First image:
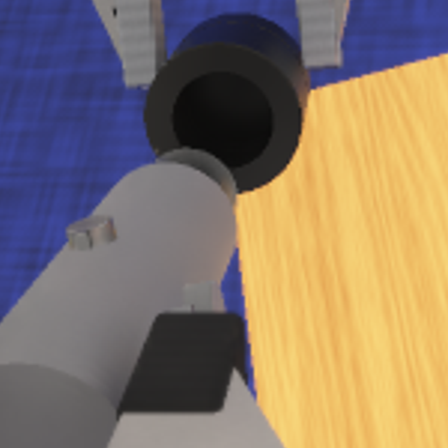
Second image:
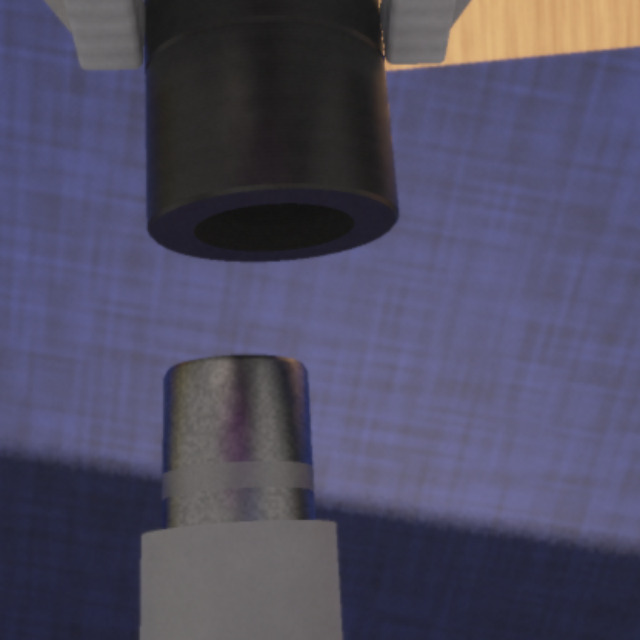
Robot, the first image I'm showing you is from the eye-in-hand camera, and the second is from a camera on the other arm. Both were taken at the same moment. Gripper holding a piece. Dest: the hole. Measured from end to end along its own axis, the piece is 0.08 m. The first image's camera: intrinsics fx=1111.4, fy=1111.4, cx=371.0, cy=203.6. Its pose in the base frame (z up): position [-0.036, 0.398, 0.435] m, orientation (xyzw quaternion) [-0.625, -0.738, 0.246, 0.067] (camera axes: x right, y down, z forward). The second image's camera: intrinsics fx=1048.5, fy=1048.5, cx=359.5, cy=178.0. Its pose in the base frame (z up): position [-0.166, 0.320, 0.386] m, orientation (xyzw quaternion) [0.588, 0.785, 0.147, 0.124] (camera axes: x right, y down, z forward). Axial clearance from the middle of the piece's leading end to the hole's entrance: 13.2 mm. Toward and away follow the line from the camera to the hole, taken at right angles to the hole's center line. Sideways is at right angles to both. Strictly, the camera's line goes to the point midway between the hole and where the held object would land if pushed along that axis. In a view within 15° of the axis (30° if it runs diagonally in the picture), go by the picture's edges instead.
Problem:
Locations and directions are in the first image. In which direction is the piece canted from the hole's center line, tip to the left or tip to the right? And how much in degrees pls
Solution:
right, 2°
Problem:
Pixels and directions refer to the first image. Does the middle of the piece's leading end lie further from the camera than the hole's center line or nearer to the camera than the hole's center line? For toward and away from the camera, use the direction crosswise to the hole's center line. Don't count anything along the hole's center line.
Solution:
further
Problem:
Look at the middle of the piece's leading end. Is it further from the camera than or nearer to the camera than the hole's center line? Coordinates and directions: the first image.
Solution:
further
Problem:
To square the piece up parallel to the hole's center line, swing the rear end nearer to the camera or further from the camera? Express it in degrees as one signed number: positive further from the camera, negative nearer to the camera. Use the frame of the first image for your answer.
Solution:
+2
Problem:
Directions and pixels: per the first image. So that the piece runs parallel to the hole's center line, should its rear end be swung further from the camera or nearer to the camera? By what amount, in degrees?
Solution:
further, 2°
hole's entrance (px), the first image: (222, 121)
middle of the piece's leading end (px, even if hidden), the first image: (189, 194)
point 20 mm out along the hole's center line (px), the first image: (206, 158)
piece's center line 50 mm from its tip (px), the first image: (112, 323)
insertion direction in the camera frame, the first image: [0.00, -0.35, 0.94]
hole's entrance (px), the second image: (274, 229)
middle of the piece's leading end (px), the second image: (236, 370)
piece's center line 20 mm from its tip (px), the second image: (240, 569)
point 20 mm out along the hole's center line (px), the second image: (285, 423)
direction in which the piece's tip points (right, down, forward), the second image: [-0.07, -0.92, 0.38]
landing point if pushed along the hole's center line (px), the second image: (231, 251)
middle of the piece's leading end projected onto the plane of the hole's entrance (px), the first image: (201, 168)
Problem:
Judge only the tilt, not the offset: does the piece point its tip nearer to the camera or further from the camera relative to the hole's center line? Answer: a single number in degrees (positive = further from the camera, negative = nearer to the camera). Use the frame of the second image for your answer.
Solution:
+3
